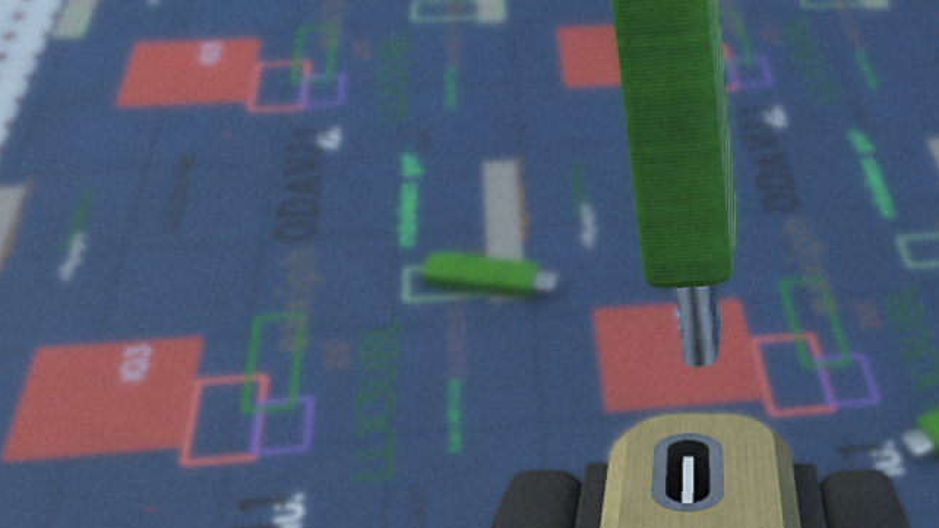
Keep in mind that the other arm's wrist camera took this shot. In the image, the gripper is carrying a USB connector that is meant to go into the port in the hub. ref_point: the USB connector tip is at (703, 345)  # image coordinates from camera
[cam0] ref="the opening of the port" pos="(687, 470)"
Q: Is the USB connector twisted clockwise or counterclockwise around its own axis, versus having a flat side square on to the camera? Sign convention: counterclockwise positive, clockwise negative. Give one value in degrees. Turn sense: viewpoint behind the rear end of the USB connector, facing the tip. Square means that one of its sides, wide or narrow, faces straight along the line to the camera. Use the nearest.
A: -6
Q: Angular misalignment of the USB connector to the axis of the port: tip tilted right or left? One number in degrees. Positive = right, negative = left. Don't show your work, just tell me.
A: 5
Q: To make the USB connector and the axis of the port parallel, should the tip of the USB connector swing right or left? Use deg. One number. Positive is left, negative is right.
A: 5
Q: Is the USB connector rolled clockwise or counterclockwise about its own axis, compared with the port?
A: clockwise
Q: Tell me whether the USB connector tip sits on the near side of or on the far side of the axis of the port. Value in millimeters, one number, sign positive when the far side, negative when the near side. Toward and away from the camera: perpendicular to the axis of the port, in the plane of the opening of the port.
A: 2.3
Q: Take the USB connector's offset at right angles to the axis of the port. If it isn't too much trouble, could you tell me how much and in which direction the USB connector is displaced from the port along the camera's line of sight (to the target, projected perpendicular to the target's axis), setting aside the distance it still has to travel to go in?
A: 2.3 mm away from the camera
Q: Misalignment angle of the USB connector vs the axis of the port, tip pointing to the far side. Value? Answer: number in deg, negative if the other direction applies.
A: -2
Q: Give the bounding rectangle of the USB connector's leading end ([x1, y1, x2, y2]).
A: [683, 322, 721, 369]
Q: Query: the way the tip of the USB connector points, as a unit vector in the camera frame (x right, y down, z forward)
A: [0.09, 0.94, 0.32]
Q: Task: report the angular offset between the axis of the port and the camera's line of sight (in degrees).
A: 59°
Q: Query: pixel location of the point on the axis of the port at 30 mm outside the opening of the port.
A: (686, 73)
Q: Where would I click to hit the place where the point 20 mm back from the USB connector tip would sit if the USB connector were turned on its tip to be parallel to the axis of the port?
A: (703, 77)
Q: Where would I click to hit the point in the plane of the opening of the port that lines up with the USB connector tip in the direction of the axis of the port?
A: (702, 454)
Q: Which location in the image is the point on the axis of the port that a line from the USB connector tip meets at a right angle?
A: (687, 358)
